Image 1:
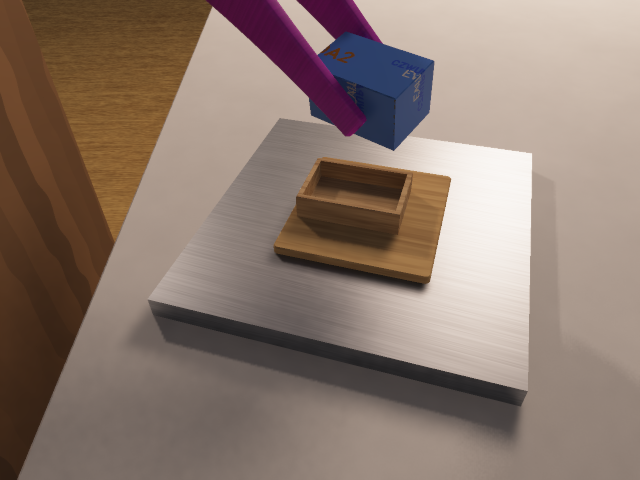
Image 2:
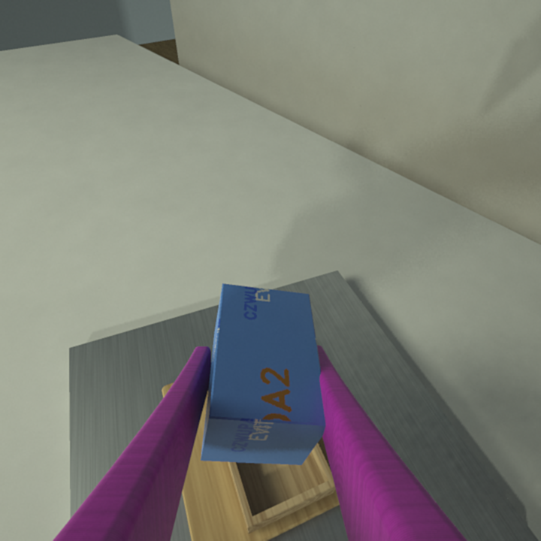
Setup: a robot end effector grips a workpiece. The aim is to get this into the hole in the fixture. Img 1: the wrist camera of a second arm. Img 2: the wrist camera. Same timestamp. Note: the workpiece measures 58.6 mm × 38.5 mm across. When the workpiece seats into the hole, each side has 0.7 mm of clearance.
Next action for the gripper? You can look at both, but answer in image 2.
Tilt the workpiece's top 10.4 degrees left and 3.3 degrees closer to the camera, pivoting on its leading end. Turn it 20.6 degrees counterclockwise, as seen from its top. Shift the workpiece 7.8 mm right and 2.5 mm closer to the camera. Then push it straight in.
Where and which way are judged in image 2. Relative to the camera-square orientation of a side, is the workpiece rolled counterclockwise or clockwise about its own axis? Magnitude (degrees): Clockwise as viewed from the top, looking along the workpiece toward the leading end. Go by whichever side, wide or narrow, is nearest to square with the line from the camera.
Counterclockwise, 16.7 degrees
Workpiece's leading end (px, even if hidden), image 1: x=369, y=114
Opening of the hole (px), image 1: x=356, y=184
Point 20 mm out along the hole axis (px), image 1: x=356, y=158
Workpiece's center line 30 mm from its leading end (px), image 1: x=368, y=71
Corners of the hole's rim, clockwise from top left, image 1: x=321, y=160, x=407, y=174, x=395, y=210, x=302, y=194
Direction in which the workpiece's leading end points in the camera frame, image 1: [0.09, 0.61, 0.79]
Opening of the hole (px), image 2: x=268, y=436
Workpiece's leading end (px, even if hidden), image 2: x=252, y=391
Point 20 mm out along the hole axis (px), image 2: x=269, y=421
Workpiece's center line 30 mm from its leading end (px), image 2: x=265, y=352
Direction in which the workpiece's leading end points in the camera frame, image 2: [-0.20, 0.73, 0.66]
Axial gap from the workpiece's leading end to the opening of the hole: 47.4 mm
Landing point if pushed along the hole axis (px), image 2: x=253, y=431
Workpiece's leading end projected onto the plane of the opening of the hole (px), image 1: x=366, y=180
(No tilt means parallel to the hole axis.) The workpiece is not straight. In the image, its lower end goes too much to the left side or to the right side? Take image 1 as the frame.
right
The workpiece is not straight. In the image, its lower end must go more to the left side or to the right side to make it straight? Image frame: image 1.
left
